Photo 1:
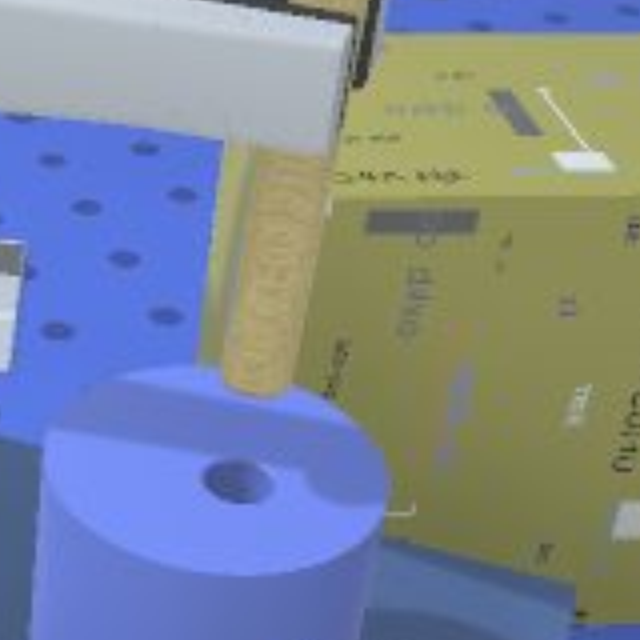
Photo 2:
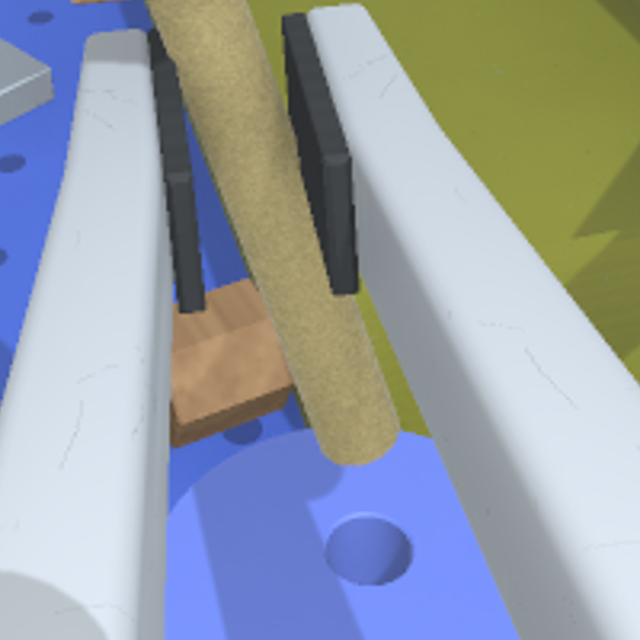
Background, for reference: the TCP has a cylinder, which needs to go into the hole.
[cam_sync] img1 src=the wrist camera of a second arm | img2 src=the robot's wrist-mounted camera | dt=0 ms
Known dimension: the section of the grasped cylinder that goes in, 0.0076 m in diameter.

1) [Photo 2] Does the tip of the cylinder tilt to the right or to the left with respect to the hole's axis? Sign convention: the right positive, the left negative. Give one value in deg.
13.3
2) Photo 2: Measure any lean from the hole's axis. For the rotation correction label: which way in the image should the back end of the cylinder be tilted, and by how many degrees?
Right, 13.3°
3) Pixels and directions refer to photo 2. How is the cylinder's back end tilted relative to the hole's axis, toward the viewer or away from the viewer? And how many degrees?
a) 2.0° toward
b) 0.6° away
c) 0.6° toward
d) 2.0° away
a
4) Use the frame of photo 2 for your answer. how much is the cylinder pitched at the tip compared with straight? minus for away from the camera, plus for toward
-2.0°
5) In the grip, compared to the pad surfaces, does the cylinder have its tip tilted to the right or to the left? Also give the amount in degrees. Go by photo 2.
right, 13.5°
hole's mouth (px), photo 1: [239, 480]
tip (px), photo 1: [253, 387]
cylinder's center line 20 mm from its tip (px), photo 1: [288, 207]
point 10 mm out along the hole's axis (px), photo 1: [250, 406]
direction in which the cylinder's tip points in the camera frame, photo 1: [-0.11, 0.93, 0.36]
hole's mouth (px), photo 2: [368, 548]
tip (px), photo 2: [361, 438]
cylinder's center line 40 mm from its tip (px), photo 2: [224, 72]
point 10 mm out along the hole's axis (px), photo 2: [362, 461]
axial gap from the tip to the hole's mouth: 12.6 mm
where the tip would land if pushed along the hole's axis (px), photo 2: [368, 548]
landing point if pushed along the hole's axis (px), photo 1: [239, 480]
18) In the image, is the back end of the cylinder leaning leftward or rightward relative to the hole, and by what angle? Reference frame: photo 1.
Rightward, 2.3°
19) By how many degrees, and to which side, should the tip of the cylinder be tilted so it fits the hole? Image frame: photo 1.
2.3° to the right
